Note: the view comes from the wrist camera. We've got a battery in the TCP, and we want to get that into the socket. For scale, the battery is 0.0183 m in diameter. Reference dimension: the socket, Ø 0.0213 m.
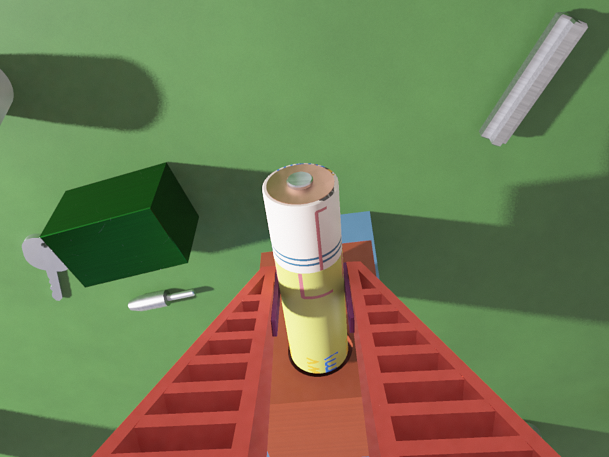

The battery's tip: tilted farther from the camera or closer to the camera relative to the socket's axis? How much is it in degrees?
1° closer

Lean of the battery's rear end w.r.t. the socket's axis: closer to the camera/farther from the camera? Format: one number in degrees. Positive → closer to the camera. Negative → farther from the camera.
-1

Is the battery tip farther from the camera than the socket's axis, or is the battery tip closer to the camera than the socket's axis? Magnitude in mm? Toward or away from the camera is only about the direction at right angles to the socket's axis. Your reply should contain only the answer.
1.9 mm closer

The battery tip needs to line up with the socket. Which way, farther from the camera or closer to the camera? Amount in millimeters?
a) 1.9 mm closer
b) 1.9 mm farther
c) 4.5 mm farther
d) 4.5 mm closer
b

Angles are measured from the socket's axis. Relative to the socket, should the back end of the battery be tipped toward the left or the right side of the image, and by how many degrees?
Toward the left side, 4 degrees

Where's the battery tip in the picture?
(319, 349)

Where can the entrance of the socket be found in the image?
(320, 348)

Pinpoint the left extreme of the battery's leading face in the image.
(291, 354)

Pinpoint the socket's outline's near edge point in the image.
(326, 375)

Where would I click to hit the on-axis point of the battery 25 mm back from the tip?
(313, 296)

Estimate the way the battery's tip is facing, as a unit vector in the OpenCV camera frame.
[0.09, 0.76, 0.64]

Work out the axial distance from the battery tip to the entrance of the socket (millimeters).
2.1

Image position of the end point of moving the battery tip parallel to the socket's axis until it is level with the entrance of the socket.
(320, 353)

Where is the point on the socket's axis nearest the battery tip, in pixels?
(319, 344)
